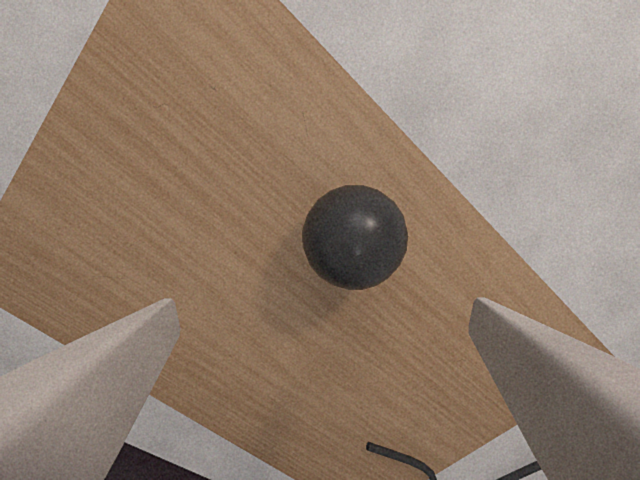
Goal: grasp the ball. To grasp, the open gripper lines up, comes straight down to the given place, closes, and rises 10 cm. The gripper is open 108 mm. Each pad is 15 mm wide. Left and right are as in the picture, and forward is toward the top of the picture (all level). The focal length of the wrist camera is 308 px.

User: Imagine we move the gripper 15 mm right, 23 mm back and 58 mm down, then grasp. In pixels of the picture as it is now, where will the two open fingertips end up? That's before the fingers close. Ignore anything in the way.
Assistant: [254, 290] and [443, 289]

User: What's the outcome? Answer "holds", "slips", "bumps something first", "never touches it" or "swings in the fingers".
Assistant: slips
